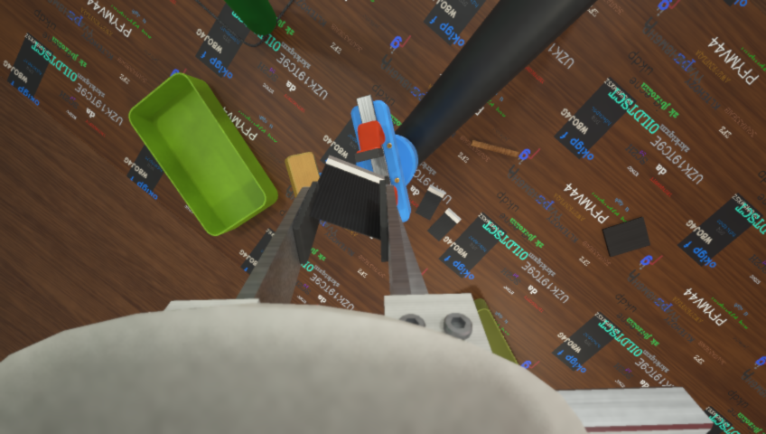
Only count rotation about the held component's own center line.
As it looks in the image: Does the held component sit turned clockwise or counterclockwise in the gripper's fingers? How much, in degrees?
23.3° clockwise
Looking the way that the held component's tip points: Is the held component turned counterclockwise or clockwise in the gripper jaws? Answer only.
Clockwise
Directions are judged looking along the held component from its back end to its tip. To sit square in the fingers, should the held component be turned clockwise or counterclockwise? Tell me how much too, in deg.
23.3° counterclockwise
